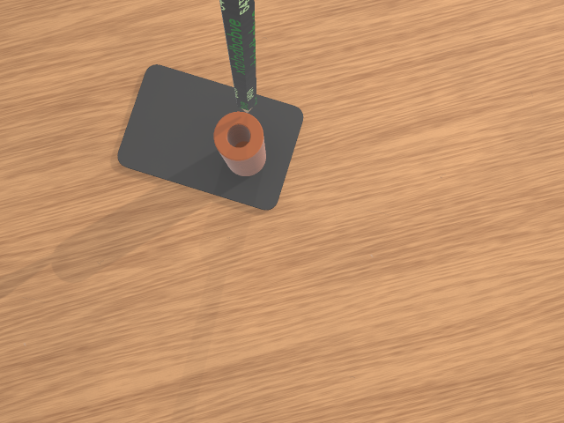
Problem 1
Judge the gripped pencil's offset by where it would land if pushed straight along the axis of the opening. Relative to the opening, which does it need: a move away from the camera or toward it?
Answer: toward

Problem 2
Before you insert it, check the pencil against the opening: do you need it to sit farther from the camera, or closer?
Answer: Closer

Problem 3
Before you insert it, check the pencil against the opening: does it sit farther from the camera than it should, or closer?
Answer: Farther

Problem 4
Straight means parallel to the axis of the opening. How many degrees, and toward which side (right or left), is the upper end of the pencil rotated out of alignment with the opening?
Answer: 2° to the right

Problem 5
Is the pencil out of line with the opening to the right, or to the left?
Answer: right
